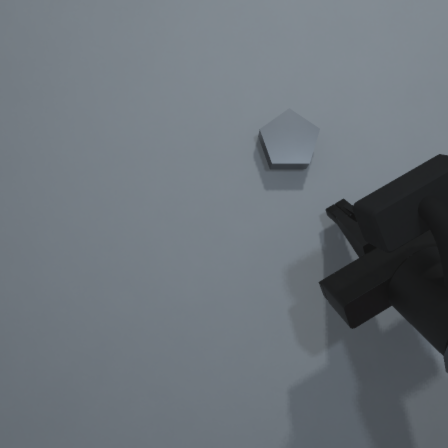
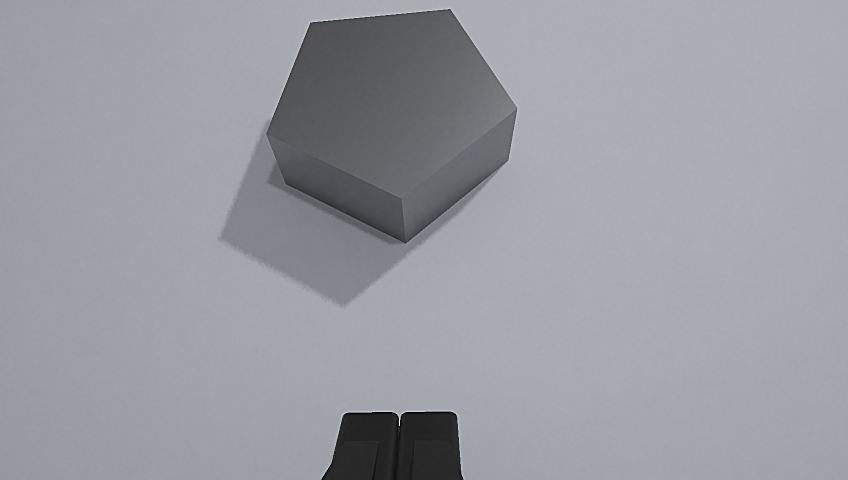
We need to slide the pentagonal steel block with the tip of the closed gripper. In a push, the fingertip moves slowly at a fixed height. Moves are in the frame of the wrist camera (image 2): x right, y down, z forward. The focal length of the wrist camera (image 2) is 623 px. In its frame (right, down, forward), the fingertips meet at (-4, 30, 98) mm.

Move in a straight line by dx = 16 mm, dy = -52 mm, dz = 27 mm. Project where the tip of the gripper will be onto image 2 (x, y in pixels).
(485, 129)

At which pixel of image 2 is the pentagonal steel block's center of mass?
(391, 117)

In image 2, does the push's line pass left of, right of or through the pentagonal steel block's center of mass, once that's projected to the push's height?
Right of it

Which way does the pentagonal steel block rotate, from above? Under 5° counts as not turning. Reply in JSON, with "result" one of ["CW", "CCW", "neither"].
{"result": "CCW"}
